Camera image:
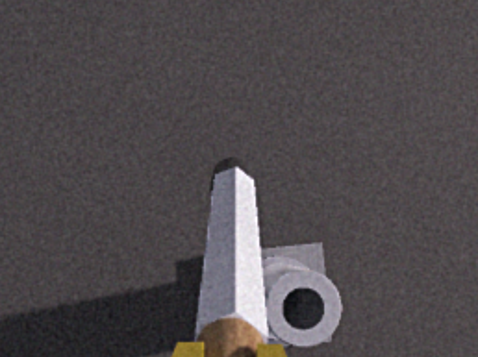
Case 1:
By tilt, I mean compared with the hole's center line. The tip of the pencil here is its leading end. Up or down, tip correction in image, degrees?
Down 12°

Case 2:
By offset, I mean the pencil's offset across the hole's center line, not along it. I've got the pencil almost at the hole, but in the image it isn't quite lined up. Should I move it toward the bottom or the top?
bottom

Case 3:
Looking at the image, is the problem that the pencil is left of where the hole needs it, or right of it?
It's left of it.

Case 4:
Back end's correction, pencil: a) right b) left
a

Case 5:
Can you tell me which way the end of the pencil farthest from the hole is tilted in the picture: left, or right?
Left
